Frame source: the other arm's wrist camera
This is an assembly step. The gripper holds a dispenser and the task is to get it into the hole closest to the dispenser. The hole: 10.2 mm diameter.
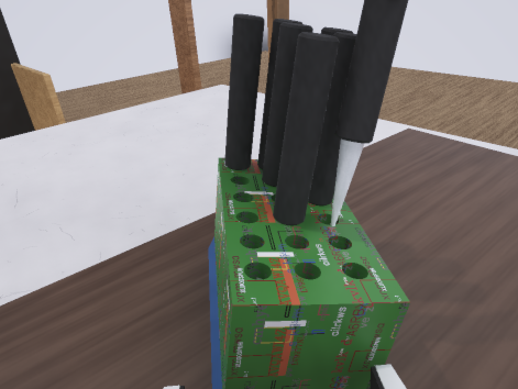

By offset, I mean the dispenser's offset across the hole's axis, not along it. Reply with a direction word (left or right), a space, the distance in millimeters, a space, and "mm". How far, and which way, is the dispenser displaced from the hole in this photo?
left 4.8 mm
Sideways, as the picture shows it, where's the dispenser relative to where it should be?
Too far left
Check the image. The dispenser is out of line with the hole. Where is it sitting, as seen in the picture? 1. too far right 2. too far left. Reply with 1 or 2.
2
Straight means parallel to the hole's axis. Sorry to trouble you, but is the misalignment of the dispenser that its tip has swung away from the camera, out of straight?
No
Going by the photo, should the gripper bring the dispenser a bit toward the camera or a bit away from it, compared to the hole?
A bit toward the camera, 2.7 mm.
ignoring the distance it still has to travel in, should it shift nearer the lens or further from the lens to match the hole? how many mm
nearer the lens, 2.7 mm
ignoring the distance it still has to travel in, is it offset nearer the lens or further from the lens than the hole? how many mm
further from the lens, 2.7 mm
